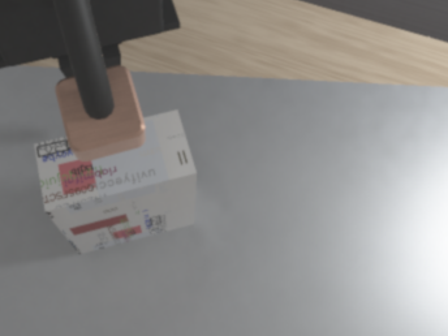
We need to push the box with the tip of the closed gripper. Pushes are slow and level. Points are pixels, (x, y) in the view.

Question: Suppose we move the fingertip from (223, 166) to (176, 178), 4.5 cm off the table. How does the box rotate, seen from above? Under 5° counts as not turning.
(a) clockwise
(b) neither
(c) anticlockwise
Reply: b
